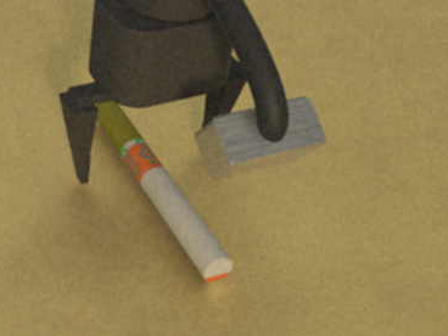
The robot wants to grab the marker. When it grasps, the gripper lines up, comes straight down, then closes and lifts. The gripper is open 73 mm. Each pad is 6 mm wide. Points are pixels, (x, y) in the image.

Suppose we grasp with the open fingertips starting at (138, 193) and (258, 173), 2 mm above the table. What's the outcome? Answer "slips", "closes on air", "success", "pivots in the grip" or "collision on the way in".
success
